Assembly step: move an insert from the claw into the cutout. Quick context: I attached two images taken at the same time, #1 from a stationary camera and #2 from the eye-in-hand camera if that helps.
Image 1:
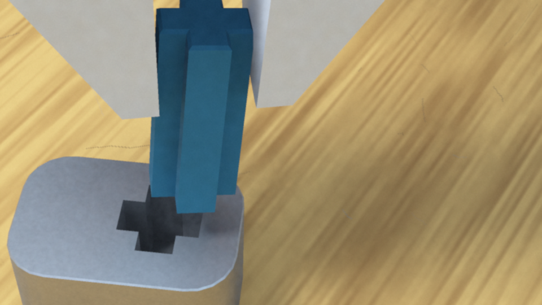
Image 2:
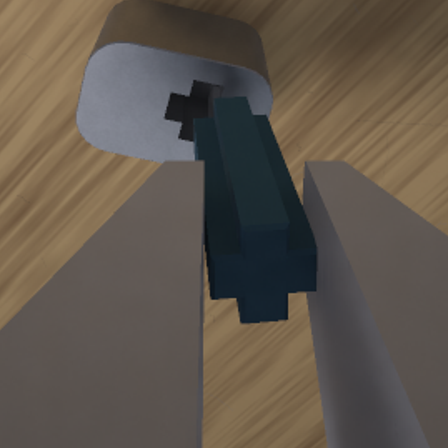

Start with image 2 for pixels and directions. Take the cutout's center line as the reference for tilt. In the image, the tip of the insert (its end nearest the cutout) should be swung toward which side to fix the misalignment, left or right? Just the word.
right
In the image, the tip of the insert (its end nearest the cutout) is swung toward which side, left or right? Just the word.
left
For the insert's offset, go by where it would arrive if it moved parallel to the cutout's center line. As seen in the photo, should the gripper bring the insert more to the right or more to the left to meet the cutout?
It should bring it more to the left.
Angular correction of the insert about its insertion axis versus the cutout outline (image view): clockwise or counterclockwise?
clockwise
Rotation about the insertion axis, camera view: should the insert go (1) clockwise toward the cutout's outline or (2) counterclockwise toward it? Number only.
1
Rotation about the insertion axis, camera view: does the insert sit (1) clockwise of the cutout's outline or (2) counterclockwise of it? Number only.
2
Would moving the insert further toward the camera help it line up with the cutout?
No
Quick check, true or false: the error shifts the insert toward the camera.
True
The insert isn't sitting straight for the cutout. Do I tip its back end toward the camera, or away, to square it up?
Away
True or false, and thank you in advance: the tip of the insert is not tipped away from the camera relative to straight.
False
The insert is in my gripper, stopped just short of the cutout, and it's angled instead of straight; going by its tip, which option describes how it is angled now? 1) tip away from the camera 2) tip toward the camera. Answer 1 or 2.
1
